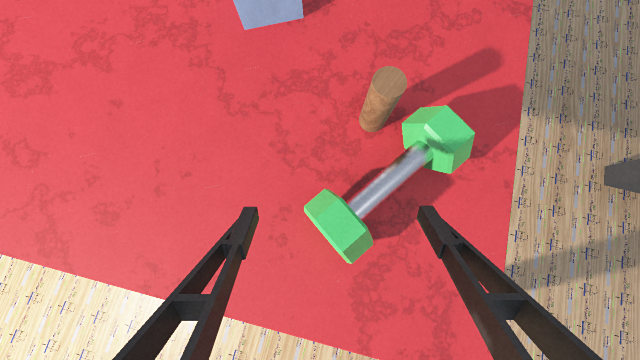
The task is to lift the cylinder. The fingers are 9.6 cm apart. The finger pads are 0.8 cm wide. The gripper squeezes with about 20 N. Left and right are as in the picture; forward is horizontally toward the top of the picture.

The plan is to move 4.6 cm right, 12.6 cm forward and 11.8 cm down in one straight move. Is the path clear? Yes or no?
No
